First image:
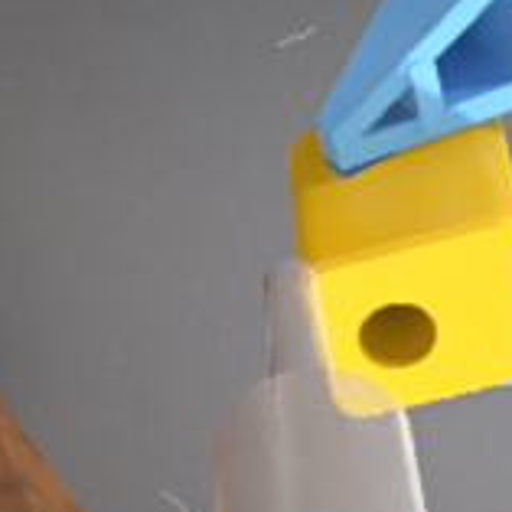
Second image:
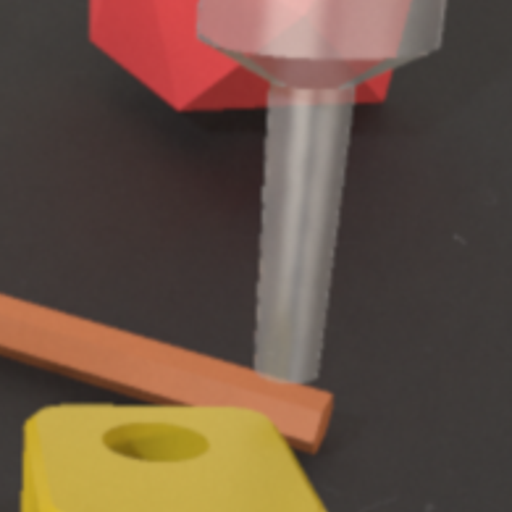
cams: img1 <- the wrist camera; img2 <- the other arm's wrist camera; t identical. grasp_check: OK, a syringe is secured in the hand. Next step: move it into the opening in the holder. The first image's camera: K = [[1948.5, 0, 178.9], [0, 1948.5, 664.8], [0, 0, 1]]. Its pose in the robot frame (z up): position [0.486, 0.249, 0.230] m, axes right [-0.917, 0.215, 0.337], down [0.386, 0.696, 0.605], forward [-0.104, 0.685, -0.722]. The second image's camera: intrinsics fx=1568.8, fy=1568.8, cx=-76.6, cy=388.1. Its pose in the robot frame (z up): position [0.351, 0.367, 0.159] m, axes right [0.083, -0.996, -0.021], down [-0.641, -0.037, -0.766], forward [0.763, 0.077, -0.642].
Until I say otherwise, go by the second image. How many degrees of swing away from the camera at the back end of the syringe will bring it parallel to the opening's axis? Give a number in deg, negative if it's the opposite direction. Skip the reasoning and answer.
1
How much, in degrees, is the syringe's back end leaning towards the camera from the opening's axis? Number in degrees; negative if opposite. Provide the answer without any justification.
1
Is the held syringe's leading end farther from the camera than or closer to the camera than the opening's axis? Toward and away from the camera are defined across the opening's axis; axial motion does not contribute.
Farther
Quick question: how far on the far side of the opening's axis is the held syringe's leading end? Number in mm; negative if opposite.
9.9
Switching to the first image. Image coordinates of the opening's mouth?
(397, 336)
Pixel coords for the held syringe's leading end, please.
(289, 280)
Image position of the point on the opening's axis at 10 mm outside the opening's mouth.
(406, 399)
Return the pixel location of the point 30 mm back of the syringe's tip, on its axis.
(316, 487)
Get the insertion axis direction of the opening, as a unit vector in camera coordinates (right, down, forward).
[0.00, -0.70, 0.71]
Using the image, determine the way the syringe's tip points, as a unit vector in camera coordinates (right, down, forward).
[-0.03, -0.70, 0.71]
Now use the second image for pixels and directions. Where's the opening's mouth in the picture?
(155, 441)
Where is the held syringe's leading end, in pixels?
(285, 372)
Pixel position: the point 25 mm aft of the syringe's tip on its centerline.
(316, 38)
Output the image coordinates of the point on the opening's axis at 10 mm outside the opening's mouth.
(163, 308)
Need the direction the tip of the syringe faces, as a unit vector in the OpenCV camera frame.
[0.00, 0.93, 0.37]
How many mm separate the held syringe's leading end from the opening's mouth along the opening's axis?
2.6 mm
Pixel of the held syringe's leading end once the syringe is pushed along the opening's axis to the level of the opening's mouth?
(283, 404)
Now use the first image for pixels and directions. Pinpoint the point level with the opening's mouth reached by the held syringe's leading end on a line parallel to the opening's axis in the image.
(288, 264)
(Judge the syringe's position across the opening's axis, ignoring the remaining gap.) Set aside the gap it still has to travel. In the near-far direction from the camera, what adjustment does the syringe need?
Move it farther from the camera.
